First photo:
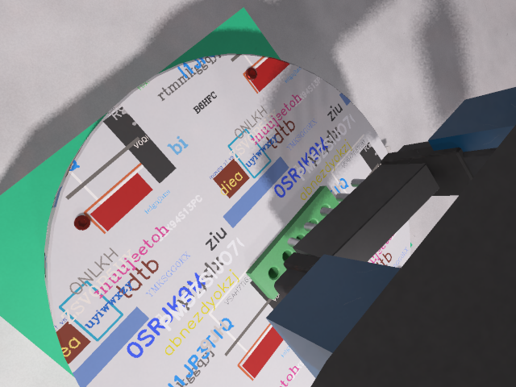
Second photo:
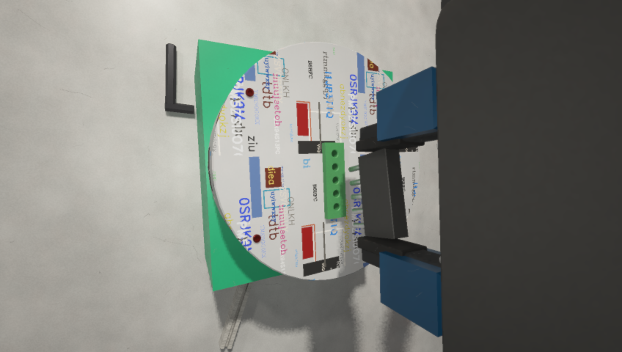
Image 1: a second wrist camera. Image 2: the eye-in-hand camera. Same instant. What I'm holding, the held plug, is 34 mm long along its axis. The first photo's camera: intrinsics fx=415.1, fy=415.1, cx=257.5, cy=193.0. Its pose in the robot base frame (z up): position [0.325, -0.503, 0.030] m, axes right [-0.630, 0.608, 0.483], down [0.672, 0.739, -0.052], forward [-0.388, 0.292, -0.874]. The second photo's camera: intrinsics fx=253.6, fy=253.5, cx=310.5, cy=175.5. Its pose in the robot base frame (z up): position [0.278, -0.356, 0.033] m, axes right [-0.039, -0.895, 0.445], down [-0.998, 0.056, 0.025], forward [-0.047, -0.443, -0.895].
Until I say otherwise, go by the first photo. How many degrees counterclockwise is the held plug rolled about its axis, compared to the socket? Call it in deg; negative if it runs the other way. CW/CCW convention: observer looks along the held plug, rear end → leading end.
-3.0
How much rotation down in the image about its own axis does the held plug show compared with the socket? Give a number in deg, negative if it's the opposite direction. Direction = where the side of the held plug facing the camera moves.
-3.0
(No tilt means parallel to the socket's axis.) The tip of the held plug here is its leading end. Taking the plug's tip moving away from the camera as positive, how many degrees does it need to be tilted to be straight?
-7.1°
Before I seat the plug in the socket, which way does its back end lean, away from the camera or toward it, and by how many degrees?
Toward the camera, by 7.1 degrees.
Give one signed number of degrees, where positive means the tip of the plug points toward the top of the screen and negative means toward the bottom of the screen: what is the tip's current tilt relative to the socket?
5.9
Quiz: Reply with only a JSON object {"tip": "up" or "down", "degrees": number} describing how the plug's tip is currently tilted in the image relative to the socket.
{"tip": "up", "degrees": 5.9}
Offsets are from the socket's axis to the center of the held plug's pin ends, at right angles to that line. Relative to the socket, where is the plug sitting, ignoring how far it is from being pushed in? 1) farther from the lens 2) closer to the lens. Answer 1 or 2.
1
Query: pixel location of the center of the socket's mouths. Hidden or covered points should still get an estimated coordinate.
[301, 240]
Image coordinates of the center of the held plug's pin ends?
[323, 211]
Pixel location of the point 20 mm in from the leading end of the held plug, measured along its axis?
[357, 217]
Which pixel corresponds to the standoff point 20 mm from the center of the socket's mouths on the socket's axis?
[336, 243]
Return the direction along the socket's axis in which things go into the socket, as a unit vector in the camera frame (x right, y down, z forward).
[-0.48, 0.05, 0.87]
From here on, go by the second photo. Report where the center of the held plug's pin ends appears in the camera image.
[352, 197]
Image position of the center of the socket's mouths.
[335, 180]
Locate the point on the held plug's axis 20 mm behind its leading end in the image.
[376, 194]
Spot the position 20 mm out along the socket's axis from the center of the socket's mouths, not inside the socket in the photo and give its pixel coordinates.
[356, 182]
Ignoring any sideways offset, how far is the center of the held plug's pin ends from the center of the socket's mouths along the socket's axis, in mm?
9.5 mm
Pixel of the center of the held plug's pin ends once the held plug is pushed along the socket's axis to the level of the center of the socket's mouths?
[343, 195]
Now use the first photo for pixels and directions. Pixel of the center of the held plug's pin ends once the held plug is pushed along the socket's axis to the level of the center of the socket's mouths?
[308, 212]
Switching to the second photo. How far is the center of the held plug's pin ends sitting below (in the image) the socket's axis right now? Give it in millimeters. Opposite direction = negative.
8.3
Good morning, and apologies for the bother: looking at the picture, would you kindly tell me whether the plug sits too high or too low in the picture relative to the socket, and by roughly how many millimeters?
Too low, by 8.3 mm
